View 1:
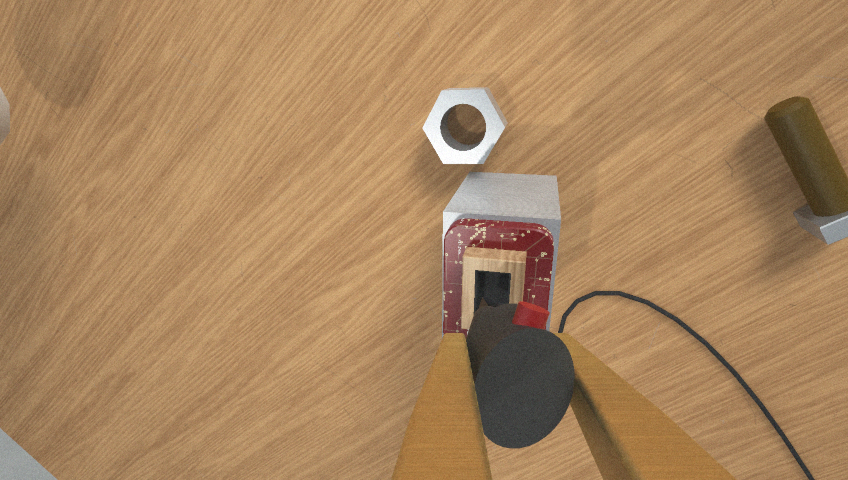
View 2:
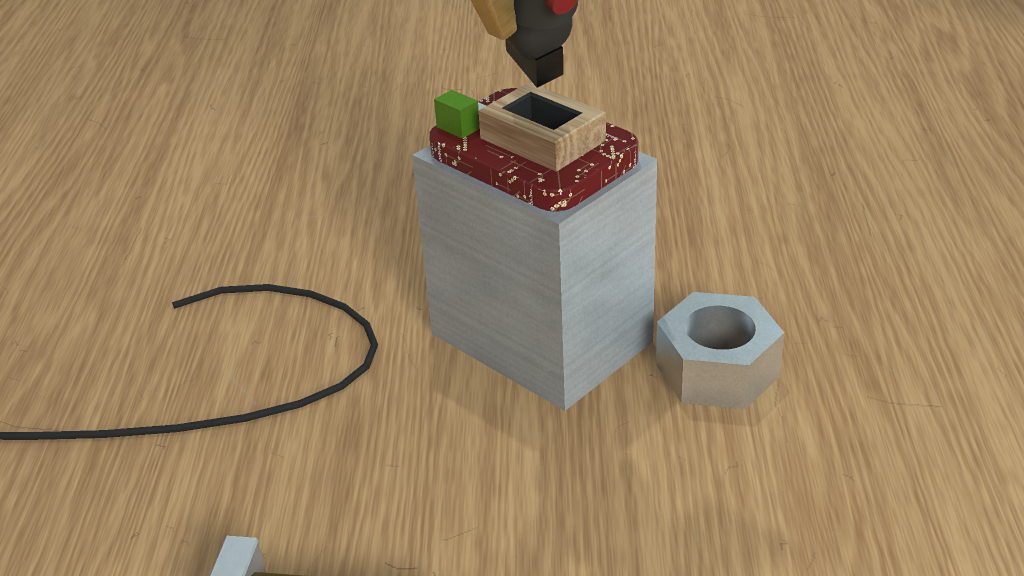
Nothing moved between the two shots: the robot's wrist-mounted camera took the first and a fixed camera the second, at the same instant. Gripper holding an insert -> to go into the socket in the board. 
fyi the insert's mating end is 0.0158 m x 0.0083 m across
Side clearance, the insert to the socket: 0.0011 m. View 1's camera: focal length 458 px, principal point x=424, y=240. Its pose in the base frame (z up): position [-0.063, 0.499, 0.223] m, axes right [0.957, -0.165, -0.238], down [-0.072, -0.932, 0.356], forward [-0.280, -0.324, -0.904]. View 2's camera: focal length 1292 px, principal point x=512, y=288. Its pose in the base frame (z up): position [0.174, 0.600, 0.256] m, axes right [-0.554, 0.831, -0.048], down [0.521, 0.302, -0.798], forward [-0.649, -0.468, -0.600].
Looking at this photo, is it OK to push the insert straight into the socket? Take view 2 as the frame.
No. Swing the insert's rear end 21.3° away from the camera, pivoting on its tip. Roll it 16.4° counterclockwise, as seen from its rear end. Move the insert 1.5 mm right and 1.5 mm toward the camera. Then push it straight in.
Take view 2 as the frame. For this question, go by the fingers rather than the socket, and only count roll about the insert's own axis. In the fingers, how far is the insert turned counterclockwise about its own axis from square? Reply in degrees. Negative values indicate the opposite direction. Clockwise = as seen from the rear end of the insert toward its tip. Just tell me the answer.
-17.4
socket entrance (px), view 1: x=491, y=297
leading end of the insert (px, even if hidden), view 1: x=486, y=322
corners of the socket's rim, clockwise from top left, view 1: x=477, y=272, x=508, y=275, x=505, y=321, x=475, y=318
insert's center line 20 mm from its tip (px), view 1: x=498, y=344
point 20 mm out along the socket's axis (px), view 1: x=484, y=328
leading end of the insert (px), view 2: x=534, y=63
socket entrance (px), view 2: x=541, y=110
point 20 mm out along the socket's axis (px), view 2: x=539, y=43
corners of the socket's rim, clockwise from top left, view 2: x=504, y=107, x=530, y=93, x=579, y=113, x=553, y=128
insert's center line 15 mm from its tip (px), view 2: x=533, y=24
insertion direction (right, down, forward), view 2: [0.05, 0.80, 0.60]
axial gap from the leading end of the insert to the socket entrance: 13.4 mm
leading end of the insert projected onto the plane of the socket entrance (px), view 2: x=536, y=108
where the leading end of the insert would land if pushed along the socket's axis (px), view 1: x=491, y=302
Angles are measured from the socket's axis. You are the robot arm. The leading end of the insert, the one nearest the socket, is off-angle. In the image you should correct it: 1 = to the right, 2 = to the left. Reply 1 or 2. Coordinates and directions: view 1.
1
